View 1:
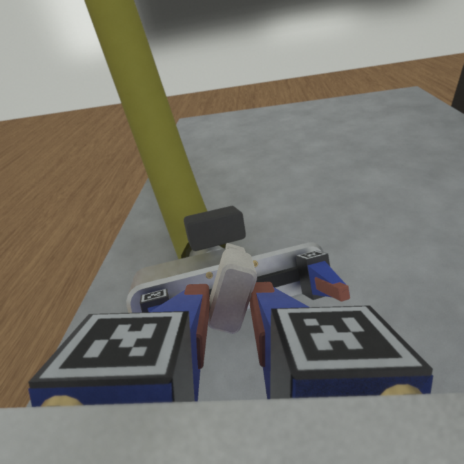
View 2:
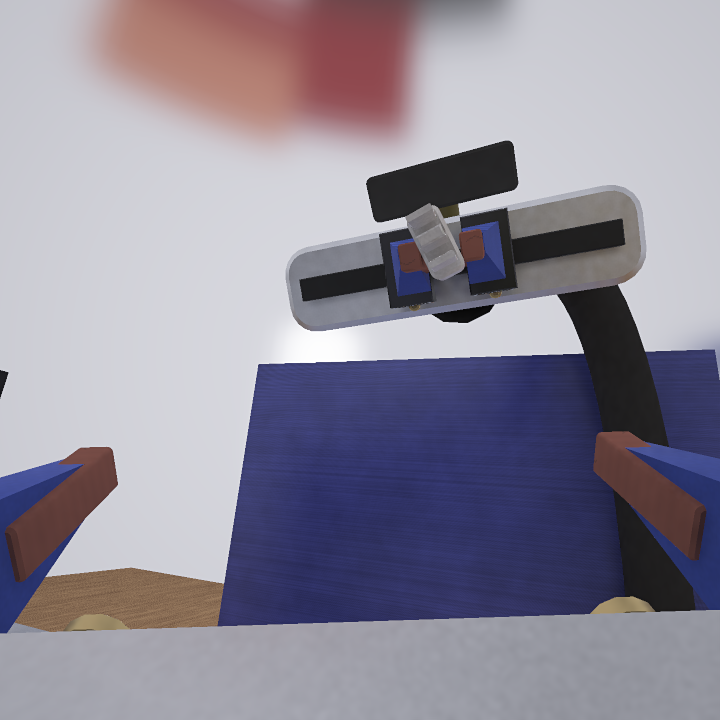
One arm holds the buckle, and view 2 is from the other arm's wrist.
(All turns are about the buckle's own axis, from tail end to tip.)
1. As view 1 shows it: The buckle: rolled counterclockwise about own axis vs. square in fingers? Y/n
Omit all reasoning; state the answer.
No

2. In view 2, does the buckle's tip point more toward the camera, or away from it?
Toward

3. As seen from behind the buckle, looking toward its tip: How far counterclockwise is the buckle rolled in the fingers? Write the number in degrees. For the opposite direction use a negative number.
-18

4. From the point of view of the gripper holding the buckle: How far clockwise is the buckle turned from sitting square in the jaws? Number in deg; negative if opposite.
18
